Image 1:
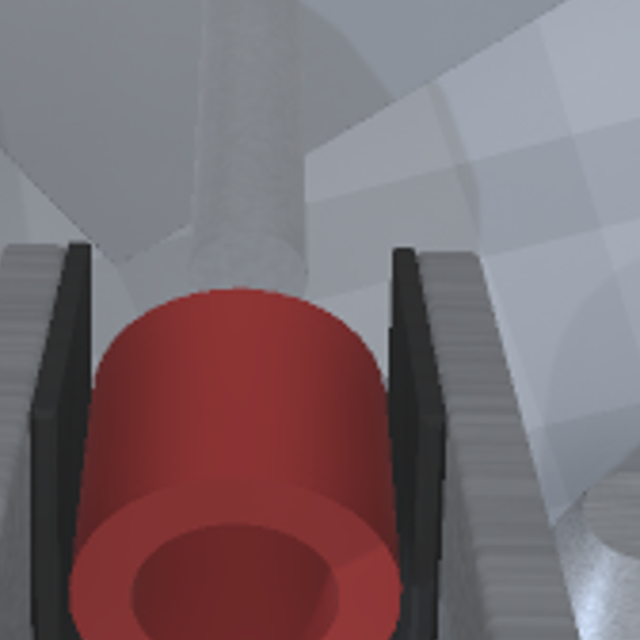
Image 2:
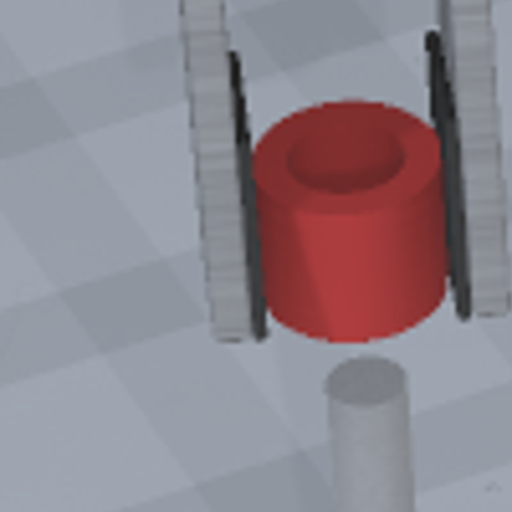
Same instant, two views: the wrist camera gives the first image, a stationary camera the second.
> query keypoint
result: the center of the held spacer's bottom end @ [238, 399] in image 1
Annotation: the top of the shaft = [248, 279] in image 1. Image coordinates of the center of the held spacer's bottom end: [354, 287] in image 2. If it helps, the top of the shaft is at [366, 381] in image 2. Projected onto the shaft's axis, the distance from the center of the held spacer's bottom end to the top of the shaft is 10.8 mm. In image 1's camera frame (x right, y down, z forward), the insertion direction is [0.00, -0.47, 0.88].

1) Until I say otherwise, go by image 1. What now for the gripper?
It's lined up and straight, so guide it straight on.
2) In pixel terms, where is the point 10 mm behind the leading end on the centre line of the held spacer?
[236, 532]
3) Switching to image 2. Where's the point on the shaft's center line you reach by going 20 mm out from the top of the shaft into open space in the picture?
[354, 205]
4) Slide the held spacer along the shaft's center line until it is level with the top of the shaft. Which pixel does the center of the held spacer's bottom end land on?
[361, 381]
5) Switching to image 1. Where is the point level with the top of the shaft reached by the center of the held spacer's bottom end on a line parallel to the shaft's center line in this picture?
[241, 278]
